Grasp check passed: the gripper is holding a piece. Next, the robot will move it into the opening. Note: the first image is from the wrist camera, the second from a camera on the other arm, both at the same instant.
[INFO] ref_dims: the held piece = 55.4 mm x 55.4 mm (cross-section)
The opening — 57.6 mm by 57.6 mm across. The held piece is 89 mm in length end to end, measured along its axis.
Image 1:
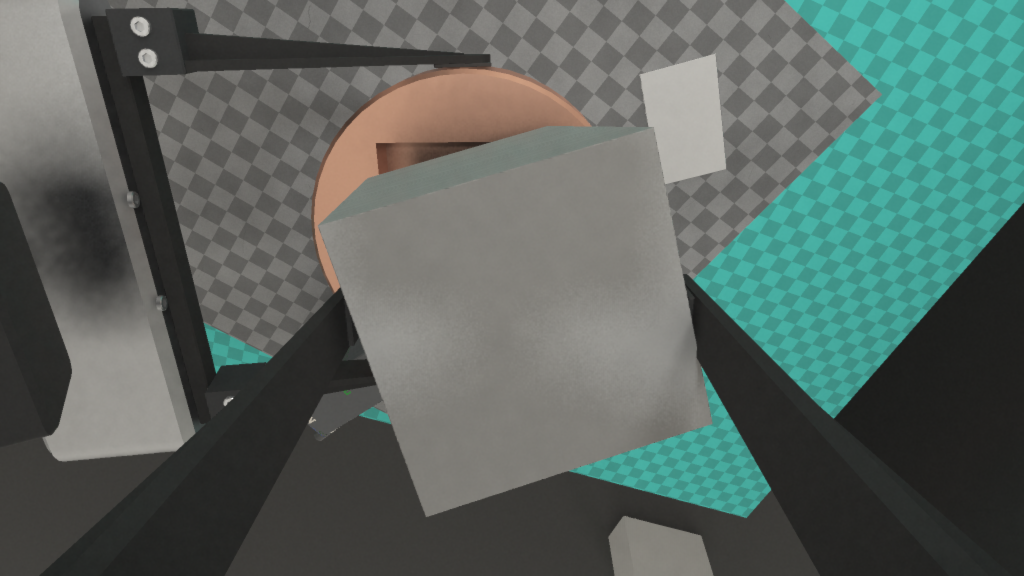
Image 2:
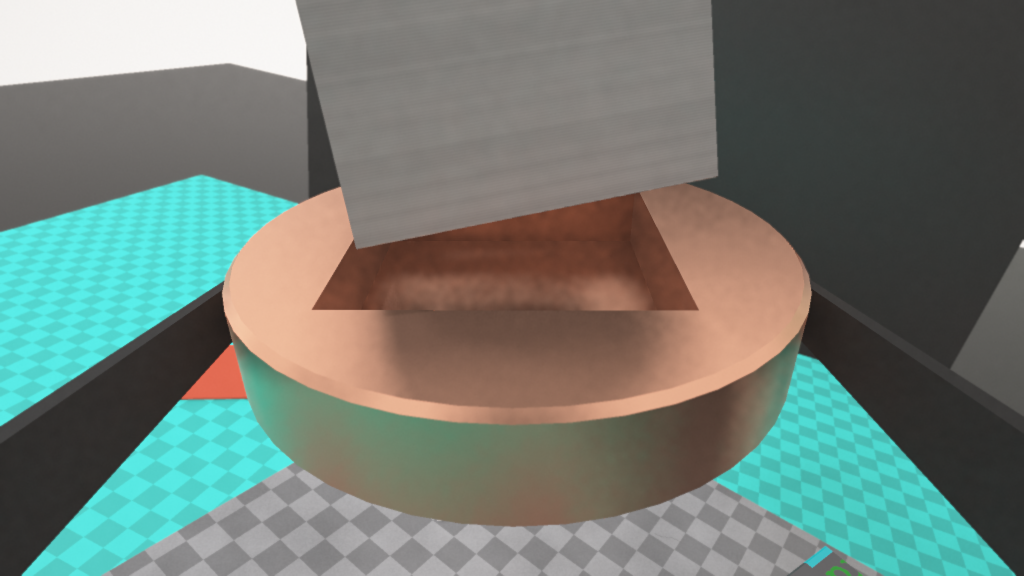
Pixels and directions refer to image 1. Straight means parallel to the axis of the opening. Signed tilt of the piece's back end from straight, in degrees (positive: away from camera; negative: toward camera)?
-10°
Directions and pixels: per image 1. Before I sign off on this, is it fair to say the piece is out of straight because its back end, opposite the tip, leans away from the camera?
No
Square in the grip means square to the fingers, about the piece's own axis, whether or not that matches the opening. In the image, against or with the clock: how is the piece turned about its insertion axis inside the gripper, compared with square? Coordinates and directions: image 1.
against the clock
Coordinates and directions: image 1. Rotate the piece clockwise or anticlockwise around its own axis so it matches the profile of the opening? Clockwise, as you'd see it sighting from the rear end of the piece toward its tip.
Clockwise
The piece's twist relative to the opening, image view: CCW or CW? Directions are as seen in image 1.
CCW
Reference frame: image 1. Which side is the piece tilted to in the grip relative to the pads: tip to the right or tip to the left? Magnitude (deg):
8° left
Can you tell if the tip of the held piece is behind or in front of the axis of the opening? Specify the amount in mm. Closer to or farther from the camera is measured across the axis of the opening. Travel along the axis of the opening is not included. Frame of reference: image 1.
1 mm in front
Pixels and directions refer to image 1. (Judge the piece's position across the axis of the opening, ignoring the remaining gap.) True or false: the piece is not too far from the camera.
True
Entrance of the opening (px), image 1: (473, 232)
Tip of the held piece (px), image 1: (484, 240)
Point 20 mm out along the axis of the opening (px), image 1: (469, 254)
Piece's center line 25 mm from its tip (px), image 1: (492, 256)
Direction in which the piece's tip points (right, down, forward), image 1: [-0.14, -0.26, 0.96]
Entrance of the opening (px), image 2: (508, 233)
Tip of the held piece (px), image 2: (506, 185)
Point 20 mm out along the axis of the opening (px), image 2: (507, 127)
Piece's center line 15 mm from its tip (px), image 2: (493, 103)
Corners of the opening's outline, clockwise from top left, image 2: (386, 184), (635, 184), (699, 310), (311, 310)
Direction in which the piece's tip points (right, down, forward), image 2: [0.15, 0.93, 0.33]
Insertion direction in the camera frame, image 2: [0.01, 0.88, 0.47]
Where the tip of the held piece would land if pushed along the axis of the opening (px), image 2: (506, 226)
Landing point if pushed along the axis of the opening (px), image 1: (485, 231)
